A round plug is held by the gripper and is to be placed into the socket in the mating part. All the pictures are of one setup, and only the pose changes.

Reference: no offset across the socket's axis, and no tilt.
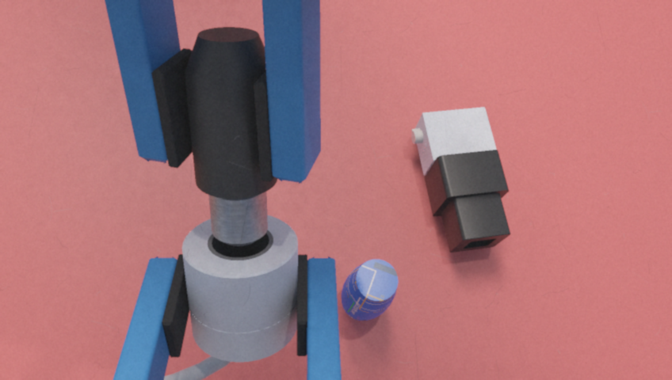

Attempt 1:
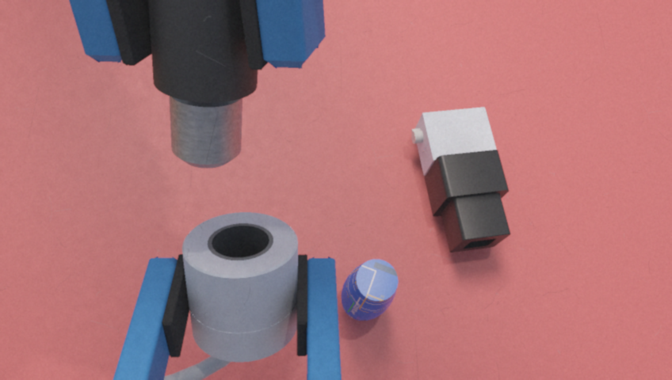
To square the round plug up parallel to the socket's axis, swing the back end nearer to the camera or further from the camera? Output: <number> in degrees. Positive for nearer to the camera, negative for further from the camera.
-3
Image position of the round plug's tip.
(206, 156)
